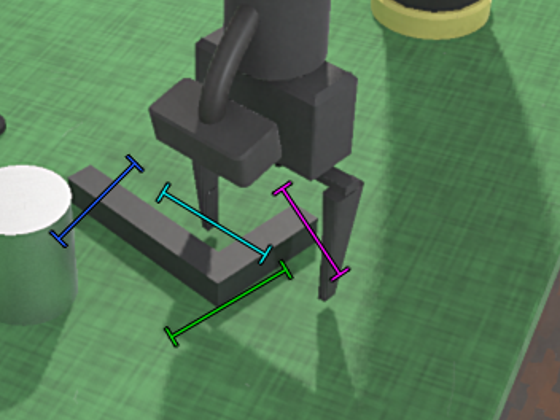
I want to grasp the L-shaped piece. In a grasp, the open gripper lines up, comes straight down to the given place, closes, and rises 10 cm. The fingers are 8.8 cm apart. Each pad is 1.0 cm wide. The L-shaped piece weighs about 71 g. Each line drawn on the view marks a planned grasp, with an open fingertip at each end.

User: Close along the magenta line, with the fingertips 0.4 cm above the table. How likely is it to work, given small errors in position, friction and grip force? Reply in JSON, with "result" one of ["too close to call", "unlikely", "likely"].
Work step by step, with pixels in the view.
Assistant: Open fingertips: (282, 188) and (339, 274)
Way in: clear.
The fingers overlap it by 1.6 cm from their tips.
They meet a corner or a slope.
That's too steep for friction to hold.
Answer: {"result": "unlikely"}
